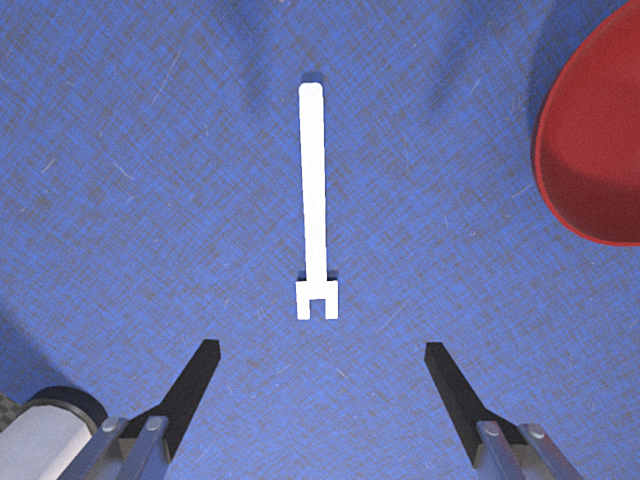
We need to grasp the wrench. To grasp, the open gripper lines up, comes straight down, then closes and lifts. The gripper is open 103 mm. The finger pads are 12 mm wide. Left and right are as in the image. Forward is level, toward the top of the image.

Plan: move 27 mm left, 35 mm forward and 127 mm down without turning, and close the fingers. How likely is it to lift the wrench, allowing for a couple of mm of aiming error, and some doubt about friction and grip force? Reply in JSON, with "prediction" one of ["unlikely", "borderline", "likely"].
{"prediction": "likely"}

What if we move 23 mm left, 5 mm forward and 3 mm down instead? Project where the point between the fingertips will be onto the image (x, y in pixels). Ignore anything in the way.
(277, 337)

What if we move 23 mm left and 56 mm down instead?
(288, 295)
